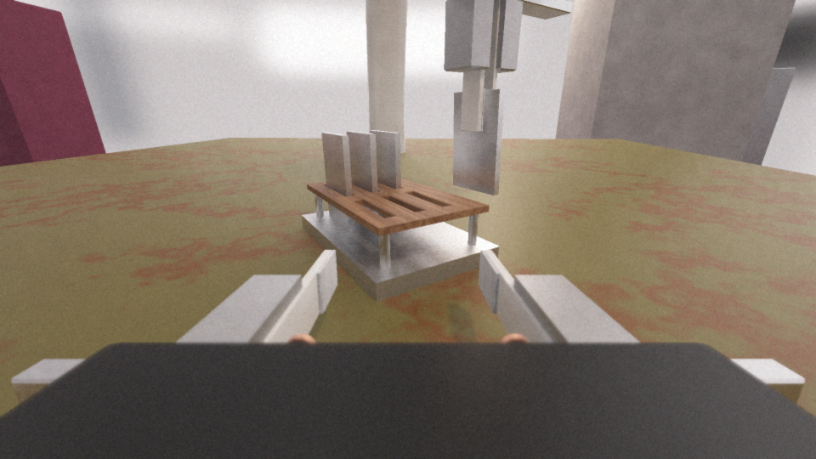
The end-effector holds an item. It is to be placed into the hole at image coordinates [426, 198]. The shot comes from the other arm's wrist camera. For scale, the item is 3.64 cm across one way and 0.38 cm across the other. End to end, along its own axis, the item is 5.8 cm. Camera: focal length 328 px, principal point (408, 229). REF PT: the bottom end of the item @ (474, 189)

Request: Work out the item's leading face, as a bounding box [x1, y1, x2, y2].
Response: [453, 184, 498, 195]

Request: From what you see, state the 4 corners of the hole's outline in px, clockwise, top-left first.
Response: (404, 192), (412, 191), (451, 204), (442, 206)

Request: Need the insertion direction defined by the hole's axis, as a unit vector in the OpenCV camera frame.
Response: [0.01, 0.94, 0.34]

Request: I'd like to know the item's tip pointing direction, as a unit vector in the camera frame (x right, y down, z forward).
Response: [0.04, 0.93, 0.36]

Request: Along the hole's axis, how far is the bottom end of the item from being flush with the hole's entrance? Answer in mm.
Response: 0 mm

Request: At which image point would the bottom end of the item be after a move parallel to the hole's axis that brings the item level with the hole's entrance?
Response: (474, 190)

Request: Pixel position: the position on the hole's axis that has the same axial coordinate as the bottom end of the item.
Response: (426, 197)

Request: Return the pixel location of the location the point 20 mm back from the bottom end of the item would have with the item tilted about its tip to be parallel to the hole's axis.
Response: (476, 157)

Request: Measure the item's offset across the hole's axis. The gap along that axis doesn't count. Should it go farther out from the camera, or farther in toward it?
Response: Farther in toward the camera, 23 mm.

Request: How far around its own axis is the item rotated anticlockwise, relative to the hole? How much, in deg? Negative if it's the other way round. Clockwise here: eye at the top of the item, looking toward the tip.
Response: 2

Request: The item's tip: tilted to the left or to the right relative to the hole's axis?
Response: Right

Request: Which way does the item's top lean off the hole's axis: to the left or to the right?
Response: Left

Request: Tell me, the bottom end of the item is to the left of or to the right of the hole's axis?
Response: Right

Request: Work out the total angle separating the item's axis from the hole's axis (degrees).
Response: 2
